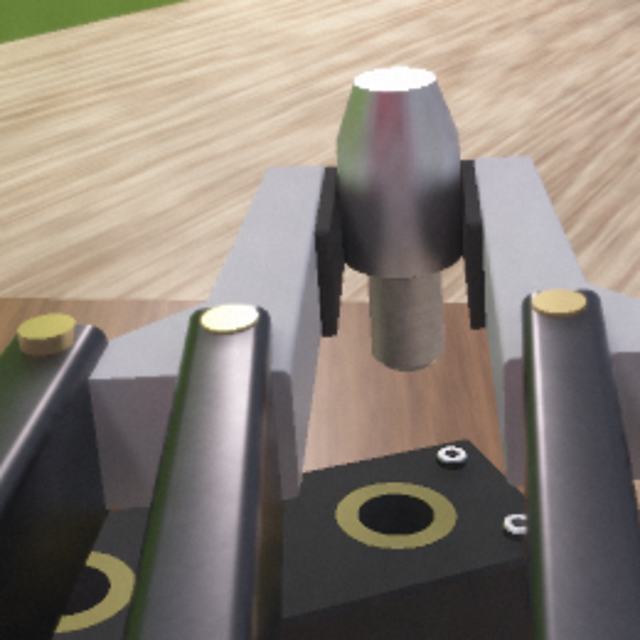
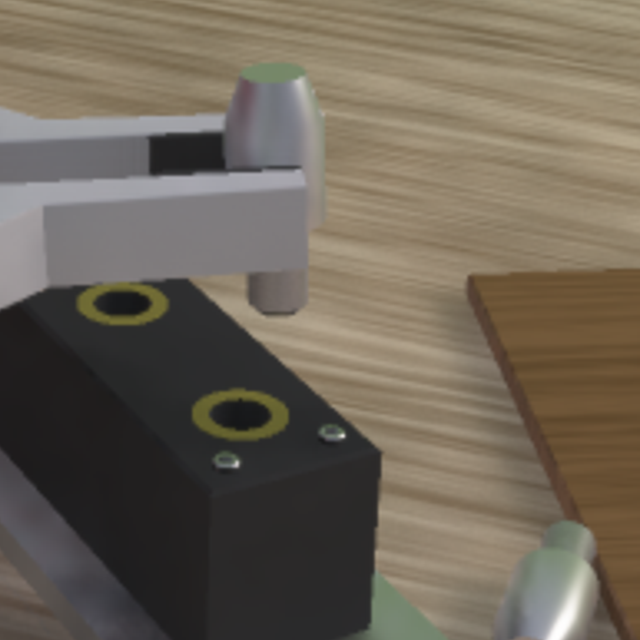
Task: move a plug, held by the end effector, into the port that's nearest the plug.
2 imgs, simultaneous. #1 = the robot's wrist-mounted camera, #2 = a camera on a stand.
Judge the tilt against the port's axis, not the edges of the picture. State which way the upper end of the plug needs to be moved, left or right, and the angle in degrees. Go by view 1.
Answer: Right, 5.1 degrees
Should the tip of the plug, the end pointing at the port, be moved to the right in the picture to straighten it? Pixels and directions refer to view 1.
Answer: No
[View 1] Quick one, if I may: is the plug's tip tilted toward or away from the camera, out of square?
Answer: Away
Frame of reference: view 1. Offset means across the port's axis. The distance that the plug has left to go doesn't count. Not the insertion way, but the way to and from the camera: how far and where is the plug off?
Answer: 5.0 mm too far from the camera
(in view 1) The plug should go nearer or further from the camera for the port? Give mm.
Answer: Nearer, 5.0 mm.
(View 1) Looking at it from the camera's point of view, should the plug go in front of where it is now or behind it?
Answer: front
